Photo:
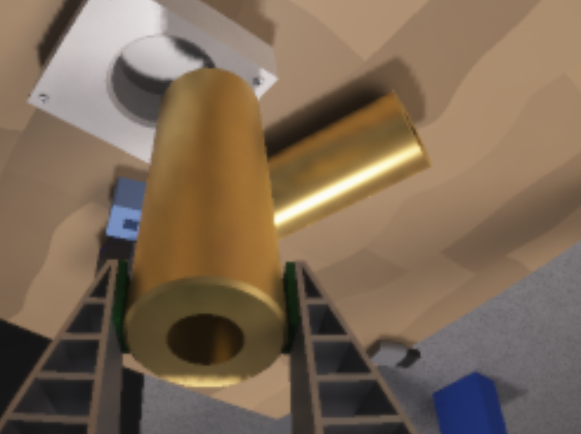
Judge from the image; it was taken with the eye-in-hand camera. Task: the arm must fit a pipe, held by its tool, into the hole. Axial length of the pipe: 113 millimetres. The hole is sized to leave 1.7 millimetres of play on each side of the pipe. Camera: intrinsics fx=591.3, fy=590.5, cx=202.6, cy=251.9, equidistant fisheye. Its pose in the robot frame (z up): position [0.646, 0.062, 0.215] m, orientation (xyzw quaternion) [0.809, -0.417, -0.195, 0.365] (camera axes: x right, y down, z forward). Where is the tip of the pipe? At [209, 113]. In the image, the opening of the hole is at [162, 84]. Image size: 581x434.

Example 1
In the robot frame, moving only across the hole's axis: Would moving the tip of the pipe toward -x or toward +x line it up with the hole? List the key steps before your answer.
Move to the right ≈ -19.0 mm, along [0.52, -0.86, 0.00]
Move away from the viewer ≈ -1.7 mm, along [-0.86, -0.52, 0.00]
x: -19.0 × 0.52 + -1.7 × -0.86 = -8.4 mm
=> -x
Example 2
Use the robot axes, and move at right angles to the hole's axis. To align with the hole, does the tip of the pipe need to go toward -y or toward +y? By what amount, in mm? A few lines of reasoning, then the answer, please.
Move to the right ≈ -19.0 mm, along [0.52, -0.86, 0.00]
Move away from the viewer ≈ -1.7 mm, along [-0.86, -0.52, 0.00]
y: -19.0 × -0.86 + -1.7 × -0.52 = 17.2 mm
=> 17.2 mm +y
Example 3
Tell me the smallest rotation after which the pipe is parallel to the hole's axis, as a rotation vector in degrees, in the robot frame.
[5, -7, 0]
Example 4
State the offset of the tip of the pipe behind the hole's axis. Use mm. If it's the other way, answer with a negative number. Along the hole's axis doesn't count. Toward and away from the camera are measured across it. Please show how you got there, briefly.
Leading end at [209, 113], hole at [162, 84]
Gap along the axis ≈ 16.2 mm
Pushed straight in, it lands at [209, 90]
Its miss has a component of 3.6 px away from the viewer
Scale that way ≈ 2.08 px/mm
Offset = 3.6 / 2.08 = 1.7 mm
=> +1.7
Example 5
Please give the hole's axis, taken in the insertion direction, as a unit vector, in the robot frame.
[0.00, 0.00, -1.00]
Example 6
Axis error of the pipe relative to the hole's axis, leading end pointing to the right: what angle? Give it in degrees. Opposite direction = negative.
+1
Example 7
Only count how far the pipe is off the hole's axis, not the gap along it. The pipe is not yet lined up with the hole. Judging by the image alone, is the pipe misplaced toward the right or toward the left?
Toward the right
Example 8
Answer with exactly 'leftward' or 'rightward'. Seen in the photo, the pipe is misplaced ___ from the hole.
rightward
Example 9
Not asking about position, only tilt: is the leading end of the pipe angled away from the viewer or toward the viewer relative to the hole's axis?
Away
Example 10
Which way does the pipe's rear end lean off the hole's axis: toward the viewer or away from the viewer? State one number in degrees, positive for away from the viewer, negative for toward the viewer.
-8
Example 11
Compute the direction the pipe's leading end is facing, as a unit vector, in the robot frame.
[-0.12, -0.09, -0.99]
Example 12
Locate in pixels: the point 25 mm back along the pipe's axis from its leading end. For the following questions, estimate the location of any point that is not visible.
[209, 146]
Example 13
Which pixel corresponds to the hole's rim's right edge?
[214, 87]
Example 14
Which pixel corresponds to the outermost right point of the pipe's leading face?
[259, 117]
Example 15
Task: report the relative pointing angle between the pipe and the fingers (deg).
14
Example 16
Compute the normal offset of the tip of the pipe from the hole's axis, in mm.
19.1
